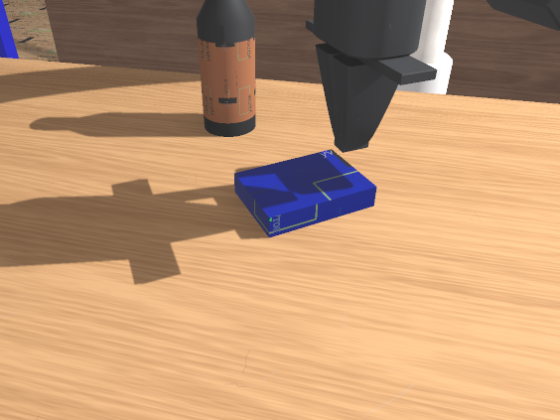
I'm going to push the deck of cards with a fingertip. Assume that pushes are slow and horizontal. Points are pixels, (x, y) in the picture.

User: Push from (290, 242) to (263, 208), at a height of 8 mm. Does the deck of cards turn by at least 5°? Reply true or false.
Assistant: true
